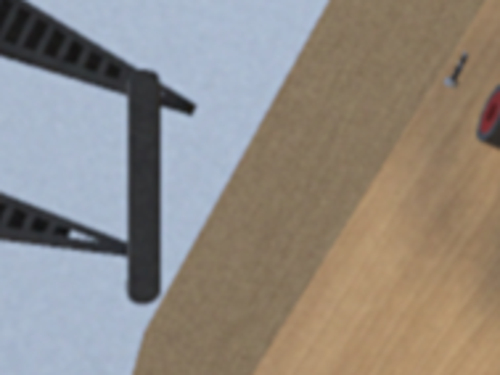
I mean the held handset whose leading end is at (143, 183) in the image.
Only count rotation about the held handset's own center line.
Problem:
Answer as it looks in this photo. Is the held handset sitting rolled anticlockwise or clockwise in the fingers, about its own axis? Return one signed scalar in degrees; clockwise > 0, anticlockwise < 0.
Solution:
-25

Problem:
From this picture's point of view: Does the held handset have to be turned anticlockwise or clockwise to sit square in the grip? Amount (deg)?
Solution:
Clockwise, 25 degrees

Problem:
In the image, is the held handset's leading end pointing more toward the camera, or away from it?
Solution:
Toward

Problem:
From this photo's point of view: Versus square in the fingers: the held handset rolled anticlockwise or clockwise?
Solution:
Anticlockwise

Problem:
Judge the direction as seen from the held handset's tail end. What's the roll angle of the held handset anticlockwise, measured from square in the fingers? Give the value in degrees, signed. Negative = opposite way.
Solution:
-25
